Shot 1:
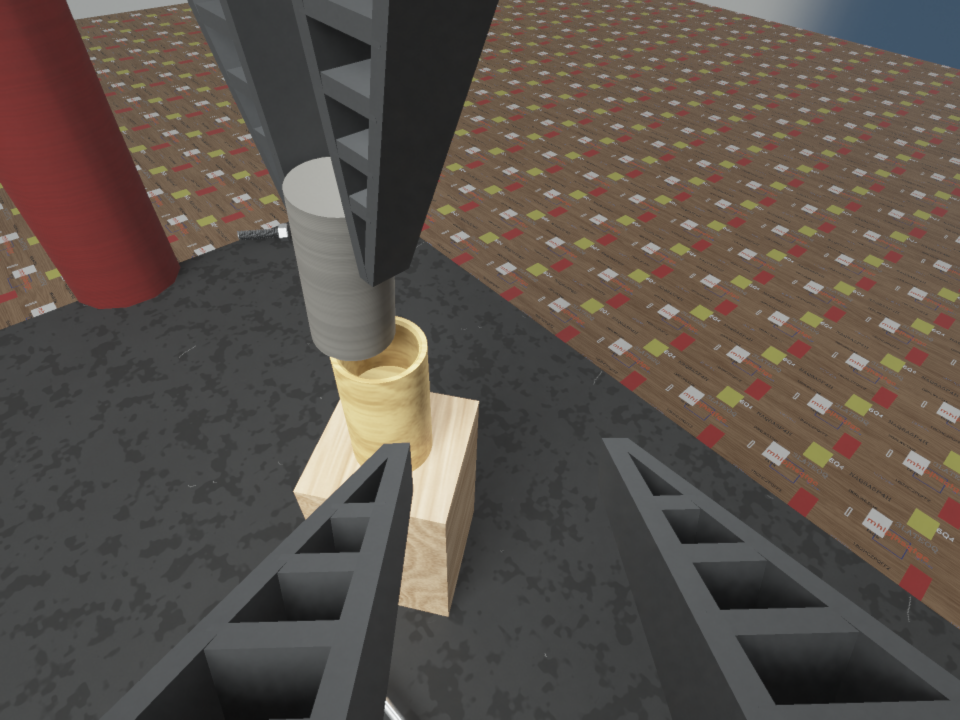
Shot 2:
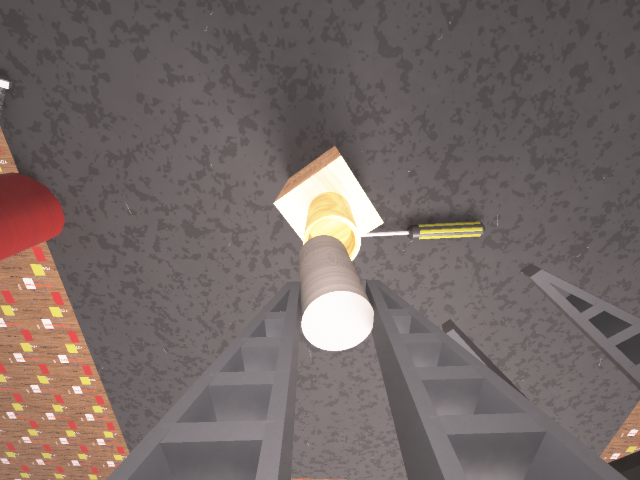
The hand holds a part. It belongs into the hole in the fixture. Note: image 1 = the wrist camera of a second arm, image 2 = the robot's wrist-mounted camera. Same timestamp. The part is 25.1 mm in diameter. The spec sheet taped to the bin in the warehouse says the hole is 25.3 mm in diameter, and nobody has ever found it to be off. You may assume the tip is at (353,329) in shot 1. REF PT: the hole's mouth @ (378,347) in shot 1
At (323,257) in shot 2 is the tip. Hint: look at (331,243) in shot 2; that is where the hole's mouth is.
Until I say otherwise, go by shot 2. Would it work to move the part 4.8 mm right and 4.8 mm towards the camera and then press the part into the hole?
Not yet. Tilt the part's rear end 5.9° left, pivoting on its tip. Then make that move, and slide it straight in.
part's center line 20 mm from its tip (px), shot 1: (348,280)
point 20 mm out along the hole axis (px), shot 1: (371,298)
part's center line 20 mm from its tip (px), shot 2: (327,277)
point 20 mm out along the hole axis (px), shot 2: (333,260)
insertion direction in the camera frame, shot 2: [0.01, -0.39, 0.92]
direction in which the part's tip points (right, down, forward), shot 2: [-0.09, -0.38, 0.92]
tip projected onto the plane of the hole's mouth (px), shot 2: (323,251)
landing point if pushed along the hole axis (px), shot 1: (357,346)

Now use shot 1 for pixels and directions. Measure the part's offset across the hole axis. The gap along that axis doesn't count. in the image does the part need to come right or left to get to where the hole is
right
